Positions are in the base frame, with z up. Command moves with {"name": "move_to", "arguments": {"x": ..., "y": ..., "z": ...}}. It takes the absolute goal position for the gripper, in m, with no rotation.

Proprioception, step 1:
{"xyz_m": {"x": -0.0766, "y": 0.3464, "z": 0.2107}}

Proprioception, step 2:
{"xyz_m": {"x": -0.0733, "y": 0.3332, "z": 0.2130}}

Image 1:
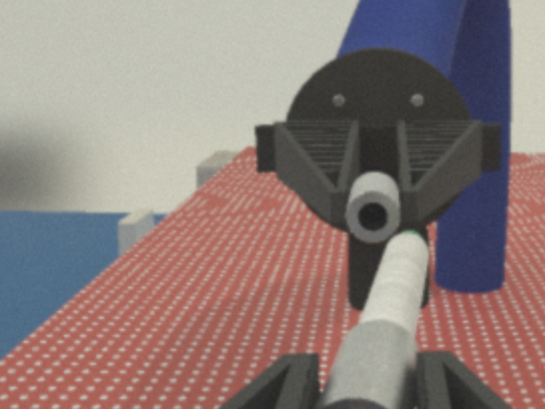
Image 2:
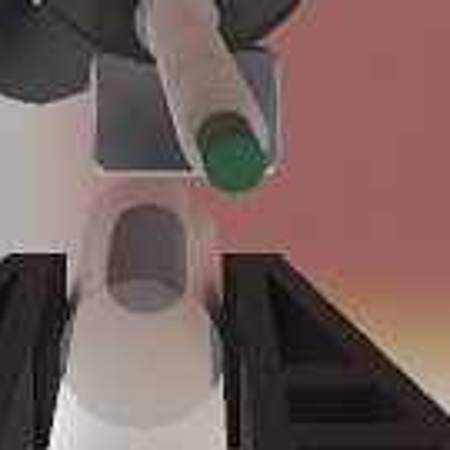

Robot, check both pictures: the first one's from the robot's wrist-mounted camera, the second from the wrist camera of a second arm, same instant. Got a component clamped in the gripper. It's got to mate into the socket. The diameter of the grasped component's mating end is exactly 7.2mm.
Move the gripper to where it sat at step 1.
{"name": "move_to", "arguments": {"x": -0.0766, "y": 0.3464, "z": 0.2107}}

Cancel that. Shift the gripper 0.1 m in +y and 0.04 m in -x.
{"name": "move_to", "arguments": {"x": -0.1133, "y": 0.4332, "z": 0.2130}}
